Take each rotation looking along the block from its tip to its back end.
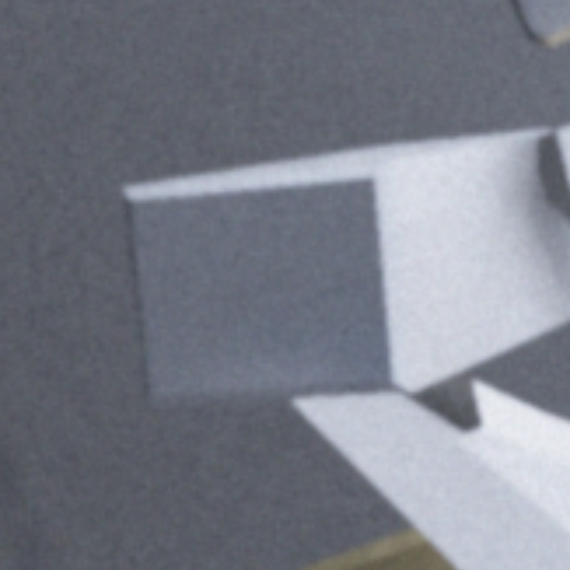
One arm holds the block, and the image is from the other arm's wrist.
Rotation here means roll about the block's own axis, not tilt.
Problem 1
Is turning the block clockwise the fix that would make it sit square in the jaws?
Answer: No
